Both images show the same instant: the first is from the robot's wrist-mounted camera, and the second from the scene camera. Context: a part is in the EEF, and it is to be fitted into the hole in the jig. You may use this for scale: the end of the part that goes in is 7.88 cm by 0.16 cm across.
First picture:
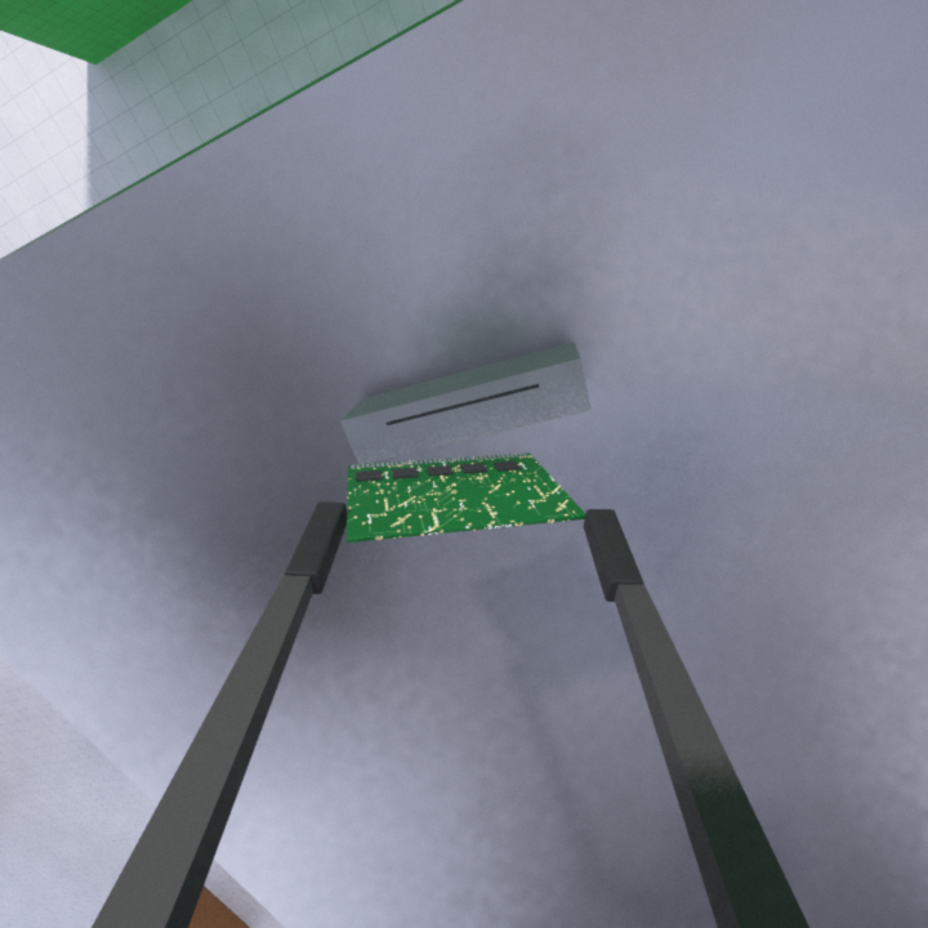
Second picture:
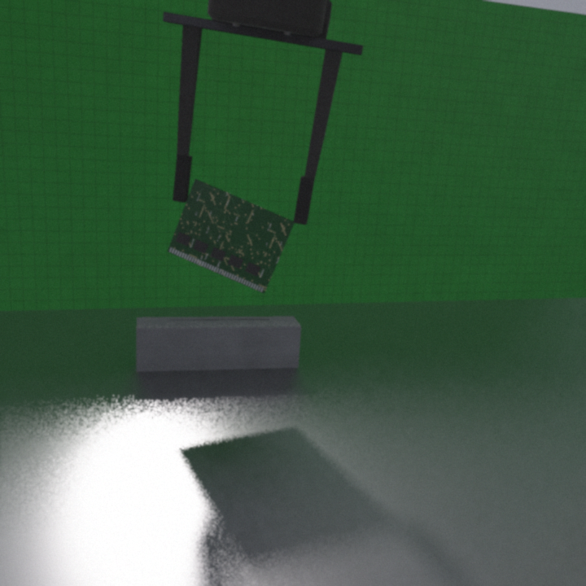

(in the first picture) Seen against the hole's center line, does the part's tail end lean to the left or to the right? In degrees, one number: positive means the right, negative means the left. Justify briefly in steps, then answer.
Leading end at (442, 460)
50 mm back along its center line: (467, 516)
If it were straight, that would be at (418, 525)
The difference has a component of 42.9 px to the right
At about 2.97 px/mm, that's 42.9 / 2.97 = 14.4 mm
Its tail end leans asin(14.4 / 50) = 17° that way, so its leading end points to the left
Answer: 17
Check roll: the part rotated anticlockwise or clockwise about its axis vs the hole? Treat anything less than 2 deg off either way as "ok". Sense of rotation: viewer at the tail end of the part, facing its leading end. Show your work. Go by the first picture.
Across its leading end, its midline runs from (352, 466) to (525, 454)
Matched to the hole, that would run from (359, 491) to (523, 429)
So it's rolled about 18° clockwise
Answer: Clockwise
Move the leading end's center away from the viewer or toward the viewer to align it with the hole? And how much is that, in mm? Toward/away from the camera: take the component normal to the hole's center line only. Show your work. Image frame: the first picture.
The first picture: leading end at (442, 460), hole at (459, 405)
The second picture: leading end at (215, 272), hole at (220, 319)
Let g be the gap along the axis, d the offset away from the first picture's camera, and s the offset to the right in the first picture
s ≈ 1.2 mm
In the first picture it looks 24.5 mm out along the axis: 0.36 g + 0.93 d - 0.01 s = 24.5
In the second picture it looks 35.0 mm out along the axis: 0.95 g - 0.27 d - 0.15 s = 35.0
Solving: g = 40.1 mm, d = 10.8 mm
Answer: Toward, 10.8 mm
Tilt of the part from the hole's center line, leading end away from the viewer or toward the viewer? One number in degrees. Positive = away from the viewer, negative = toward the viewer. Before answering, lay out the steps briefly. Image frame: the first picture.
Leading end at (442, 460)
50 mm back along its center line: (467, 516)
If it were straight, that would be at (418, 525)
The difference has a component of 20.7 px toward the viewer
At about 2.47 px/mm, that's 20.7 / 2.47 = 8.4 mm
Its tail end leans asin(8.4 / 50) = 10° that way, so its leading end points away from the viewer
Answer: 10
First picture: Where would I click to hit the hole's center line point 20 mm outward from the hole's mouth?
(454, 420)
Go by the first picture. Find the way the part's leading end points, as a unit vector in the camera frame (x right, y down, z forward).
[-0.22, -0.38, 0.90]
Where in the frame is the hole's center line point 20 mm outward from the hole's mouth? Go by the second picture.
(220, 294)
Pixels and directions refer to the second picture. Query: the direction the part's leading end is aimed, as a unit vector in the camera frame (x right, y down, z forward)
[-0.39, 0.90, 0.20]
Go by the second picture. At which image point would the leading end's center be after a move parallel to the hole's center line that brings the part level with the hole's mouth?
(214, 323)
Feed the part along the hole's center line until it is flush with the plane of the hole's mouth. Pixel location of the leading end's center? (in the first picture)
(455, 425)
